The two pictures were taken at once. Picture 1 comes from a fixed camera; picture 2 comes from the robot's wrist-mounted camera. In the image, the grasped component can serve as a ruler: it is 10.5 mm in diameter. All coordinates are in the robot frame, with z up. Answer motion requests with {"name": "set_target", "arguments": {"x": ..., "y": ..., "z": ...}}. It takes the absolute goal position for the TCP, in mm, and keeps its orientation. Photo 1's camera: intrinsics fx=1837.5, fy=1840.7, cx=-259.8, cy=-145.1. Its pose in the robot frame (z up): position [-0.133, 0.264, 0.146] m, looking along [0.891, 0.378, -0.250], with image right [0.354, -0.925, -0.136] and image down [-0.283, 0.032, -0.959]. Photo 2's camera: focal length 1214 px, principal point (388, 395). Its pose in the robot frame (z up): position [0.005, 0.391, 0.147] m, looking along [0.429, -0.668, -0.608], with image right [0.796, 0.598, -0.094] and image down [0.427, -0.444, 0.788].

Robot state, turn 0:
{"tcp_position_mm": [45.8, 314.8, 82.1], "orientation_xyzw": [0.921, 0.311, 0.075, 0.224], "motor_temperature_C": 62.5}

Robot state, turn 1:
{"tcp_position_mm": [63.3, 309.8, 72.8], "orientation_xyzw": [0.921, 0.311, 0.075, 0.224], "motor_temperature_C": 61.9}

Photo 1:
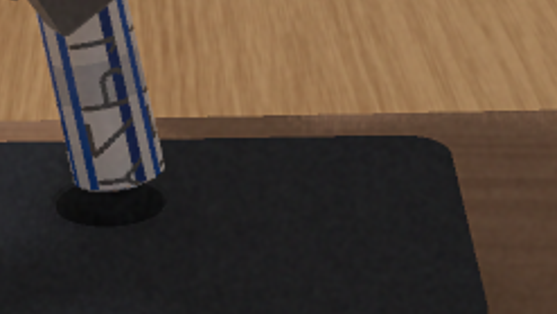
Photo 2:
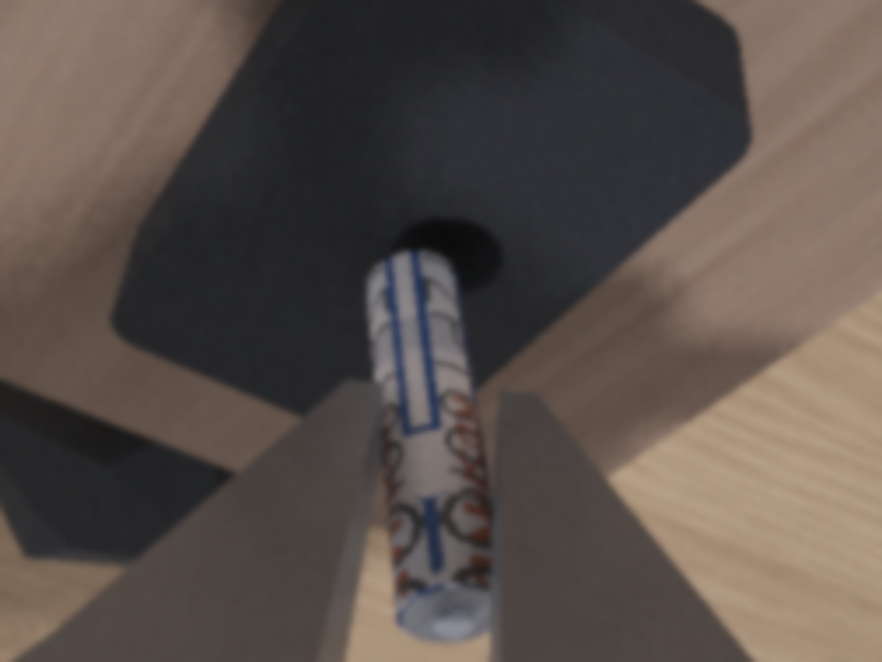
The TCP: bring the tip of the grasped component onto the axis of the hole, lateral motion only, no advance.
{"name": "set_target", "arguments": {"x": 66.5, "y": 311.9, "z": 72.8}}
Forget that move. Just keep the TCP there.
{"name": "set_target", "arguments": {"x": 63.3, "y": 309.8, "z": 72.8}}
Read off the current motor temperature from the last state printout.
61.9 C
